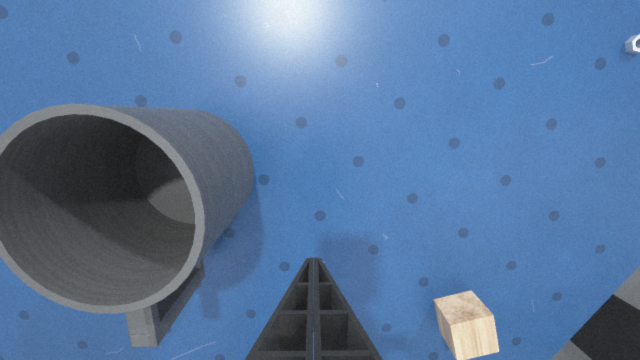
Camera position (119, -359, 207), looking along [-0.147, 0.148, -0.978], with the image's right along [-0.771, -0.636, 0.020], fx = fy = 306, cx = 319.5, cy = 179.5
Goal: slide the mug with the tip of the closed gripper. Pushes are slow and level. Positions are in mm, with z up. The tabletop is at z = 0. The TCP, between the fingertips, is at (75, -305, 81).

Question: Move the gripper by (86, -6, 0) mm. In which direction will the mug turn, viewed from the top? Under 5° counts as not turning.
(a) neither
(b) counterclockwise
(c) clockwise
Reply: b
